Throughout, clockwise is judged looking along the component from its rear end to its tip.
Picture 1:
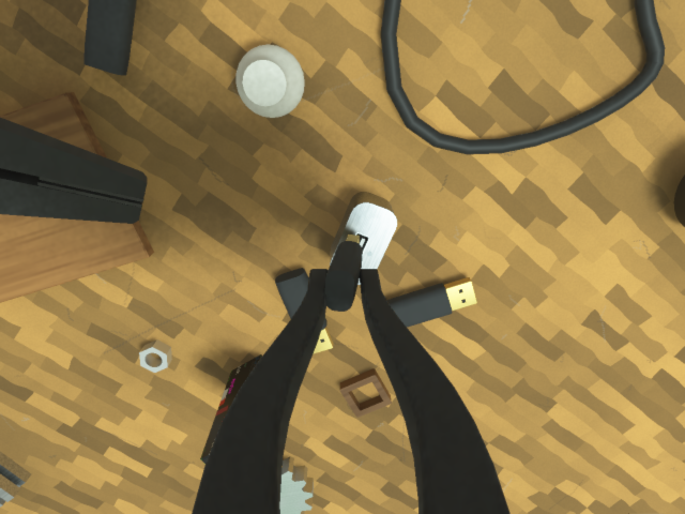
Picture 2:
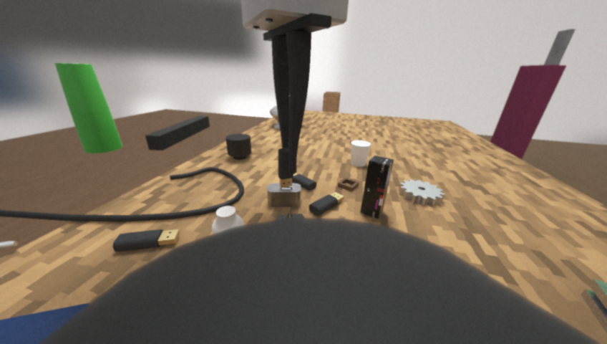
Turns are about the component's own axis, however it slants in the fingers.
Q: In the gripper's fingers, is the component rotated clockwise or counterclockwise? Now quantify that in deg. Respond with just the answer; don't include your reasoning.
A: Clockwise, 3°

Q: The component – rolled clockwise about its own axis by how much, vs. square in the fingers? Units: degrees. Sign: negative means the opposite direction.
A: +3

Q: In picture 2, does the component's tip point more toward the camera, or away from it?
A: Away

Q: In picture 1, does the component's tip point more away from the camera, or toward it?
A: Away
